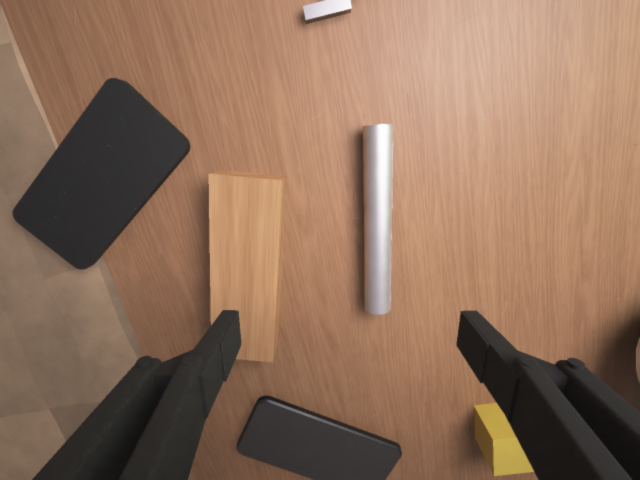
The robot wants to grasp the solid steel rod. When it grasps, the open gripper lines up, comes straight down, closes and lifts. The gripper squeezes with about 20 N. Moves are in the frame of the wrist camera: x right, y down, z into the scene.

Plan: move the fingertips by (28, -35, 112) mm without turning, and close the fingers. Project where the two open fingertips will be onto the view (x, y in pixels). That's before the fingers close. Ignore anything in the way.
(310, 245) and (434, 245)

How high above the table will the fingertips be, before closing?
9 mm

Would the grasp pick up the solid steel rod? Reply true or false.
true

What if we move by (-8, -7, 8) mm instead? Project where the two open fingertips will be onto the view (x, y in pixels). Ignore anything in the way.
(228, 308) and (434, 309)

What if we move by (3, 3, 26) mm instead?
(257, 320) and (442, 321)

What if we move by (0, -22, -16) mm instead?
(230, 283) and (474, 283)

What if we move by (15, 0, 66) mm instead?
(288, 300) and (438, 300)

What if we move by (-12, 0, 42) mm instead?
(237, 308) and (406, 308)

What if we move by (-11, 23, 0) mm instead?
(216, 377) and (434, 379)

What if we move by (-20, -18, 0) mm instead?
(196, 286) and (413, 287)

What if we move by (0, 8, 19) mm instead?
(249, 332) and (442, 333)
